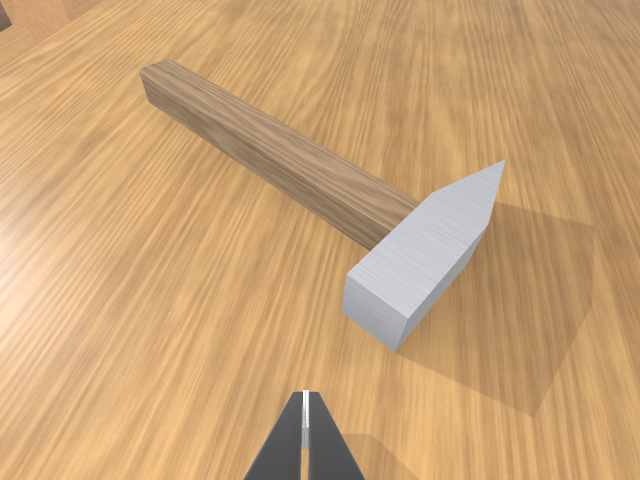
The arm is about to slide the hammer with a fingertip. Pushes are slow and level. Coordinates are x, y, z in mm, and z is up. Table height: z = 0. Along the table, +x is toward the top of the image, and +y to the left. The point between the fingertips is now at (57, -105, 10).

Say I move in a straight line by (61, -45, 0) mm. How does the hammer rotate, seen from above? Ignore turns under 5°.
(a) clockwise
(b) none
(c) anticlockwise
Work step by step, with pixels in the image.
The push goes from (305, 399) to (404, 266).
In the image, it goes mostly up.
The center of mass is at (406, 235). Projected to the push's height, it's at (405, 241).
The push's line passes right of the center of mass.
Pushing up, right of the center of mass, turns it counterclockwise.
Answer: c

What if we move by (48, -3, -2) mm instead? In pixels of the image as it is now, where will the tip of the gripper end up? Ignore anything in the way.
(314, 291)

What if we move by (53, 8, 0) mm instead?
(290, 278)
